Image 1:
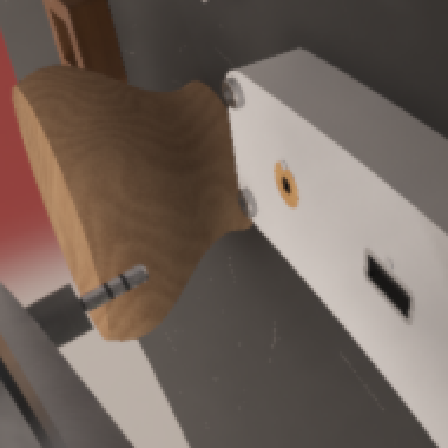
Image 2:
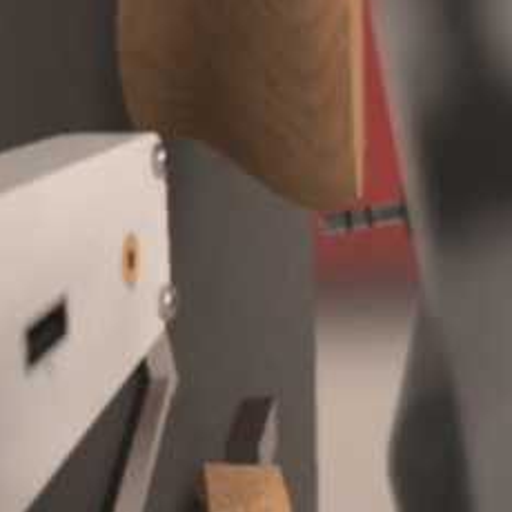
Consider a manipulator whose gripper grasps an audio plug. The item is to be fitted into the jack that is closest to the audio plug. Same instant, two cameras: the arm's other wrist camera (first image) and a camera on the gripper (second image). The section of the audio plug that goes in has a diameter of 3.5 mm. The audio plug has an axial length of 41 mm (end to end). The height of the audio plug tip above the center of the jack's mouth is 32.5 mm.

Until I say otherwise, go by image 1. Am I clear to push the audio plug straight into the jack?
Not yet. Swing the audio plug's back end 8° up in the image and 4° closer to the camera, pivoting on its tip. Shift the audio plug 5.6 mm up in the image and 2.4 mm closer to the camera. Then push it straight in.

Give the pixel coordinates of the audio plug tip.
(145, 270)

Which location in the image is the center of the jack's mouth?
(286, 185)

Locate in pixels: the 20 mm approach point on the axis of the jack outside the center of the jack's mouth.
(197, 219)

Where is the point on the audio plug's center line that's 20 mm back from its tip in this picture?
(54, 320)

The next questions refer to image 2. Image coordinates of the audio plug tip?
(321, 224)

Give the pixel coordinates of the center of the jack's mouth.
(130, 260)

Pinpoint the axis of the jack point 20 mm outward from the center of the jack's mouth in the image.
(249, 257)

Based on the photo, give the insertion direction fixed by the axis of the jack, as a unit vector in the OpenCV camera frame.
[-1.00, 0.02, 0.00]

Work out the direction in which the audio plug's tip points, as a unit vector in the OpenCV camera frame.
[-0.98, 0.17, 0.05]

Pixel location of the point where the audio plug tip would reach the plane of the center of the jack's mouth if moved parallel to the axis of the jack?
(126, 227)

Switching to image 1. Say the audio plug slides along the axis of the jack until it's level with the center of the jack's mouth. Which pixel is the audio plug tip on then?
(292, 213)

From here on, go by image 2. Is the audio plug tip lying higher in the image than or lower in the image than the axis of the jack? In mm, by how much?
Higher, 5.4 mm

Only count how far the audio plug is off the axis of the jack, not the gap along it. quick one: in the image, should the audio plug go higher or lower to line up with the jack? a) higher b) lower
b
